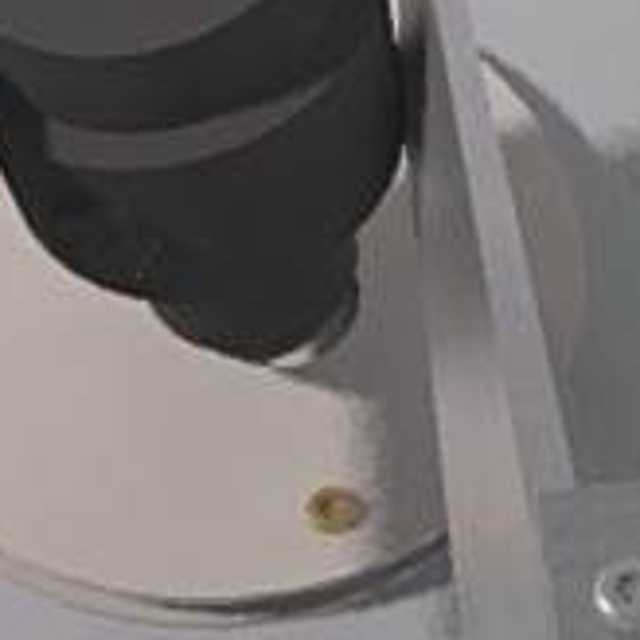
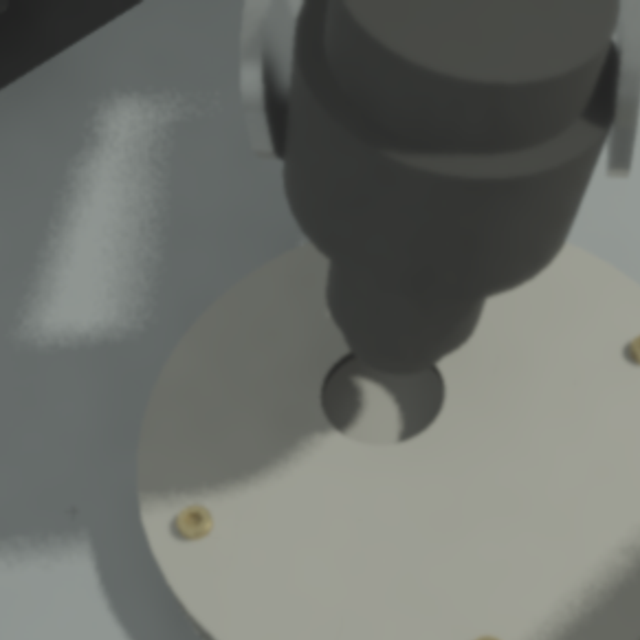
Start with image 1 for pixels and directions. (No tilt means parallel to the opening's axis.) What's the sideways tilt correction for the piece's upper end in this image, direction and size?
Right, 11°
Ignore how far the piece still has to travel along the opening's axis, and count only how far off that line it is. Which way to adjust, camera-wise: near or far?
Far.
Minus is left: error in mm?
-1.4 mm
